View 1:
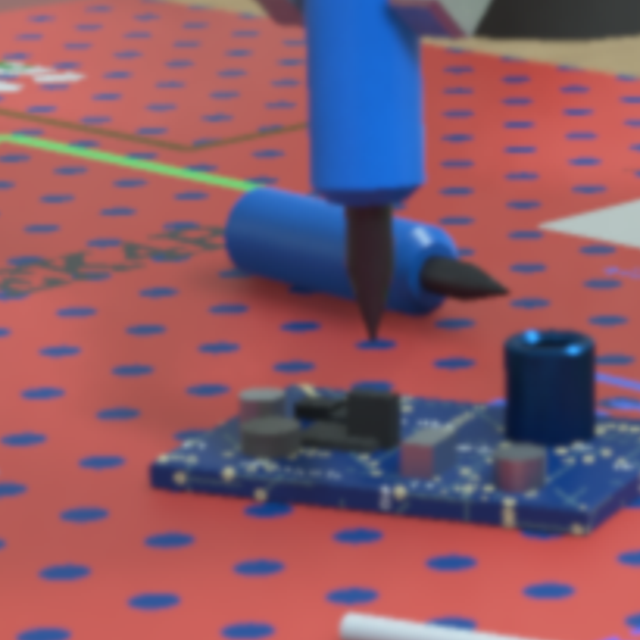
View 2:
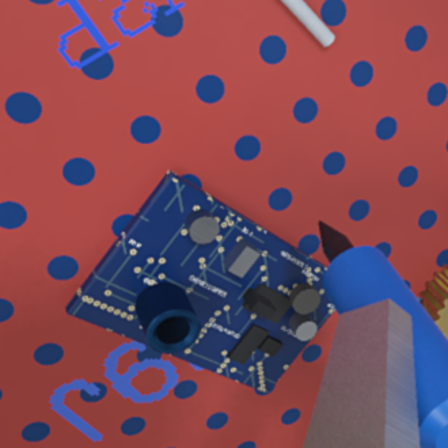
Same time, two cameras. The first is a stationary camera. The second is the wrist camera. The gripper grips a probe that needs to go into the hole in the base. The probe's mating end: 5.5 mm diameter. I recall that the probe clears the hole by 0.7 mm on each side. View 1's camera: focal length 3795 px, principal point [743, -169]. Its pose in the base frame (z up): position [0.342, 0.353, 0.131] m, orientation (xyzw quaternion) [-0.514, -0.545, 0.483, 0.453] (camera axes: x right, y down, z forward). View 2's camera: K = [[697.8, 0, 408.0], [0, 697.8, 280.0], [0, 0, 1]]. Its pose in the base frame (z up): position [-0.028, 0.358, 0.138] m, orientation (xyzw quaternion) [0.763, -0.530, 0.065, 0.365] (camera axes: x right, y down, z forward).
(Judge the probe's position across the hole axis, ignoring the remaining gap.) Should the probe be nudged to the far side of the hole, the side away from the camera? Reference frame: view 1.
Yes
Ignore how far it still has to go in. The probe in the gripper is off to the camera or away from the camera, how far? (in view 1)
To the camera, 32 mm.
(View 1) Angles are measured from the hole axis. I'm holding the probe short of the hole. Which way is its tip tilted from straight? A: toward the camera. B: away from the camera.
A
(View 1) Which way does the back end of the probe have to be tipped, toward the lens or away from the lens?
Toward the lens
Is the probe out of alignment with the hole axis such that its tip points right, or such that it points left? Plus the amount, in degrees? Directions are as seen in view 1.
Right, 1°
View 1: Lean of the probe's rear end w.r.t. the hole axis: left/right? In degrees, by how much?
Left, 1°
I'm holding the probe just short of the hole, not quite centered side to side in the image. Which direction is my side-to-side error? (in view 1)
Leftward.
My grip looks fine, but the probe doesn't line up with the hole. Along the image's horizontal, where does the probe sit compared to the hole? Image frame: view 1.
To the left of it.
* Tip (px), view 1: [372, 340]
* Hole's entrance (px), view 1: [549, 339]
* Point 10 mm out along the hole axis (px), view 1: [548, 257]
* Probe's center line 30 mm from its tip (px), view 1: [364, 70]
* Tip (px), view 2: [320, 222]
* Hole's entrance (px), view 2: [174, 333]
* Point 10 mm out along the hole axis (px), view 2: [186, 360]
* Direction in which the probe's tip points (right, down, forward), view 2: [-0.45, -0.60, 0.66]
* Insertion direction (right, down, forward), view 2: [-0.49, -0.49, 0.72]
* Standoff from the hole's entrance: 9 mm
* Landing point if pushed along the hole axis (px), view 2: [303, 204]
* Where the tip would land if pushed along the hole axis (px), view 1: [373, 416]
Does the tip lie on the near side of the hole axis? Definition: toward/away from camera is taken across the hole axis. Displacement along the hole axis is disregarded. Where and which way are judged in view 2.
Yes
